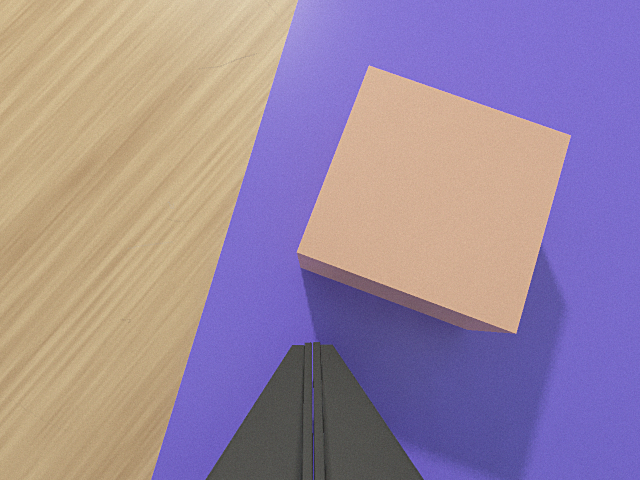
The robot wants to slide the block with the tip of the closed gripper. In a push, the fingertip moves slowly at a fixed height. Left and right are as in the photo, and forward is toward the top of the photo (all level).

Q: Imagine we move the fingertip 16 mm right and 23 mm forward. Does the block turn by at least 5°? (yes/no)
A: no
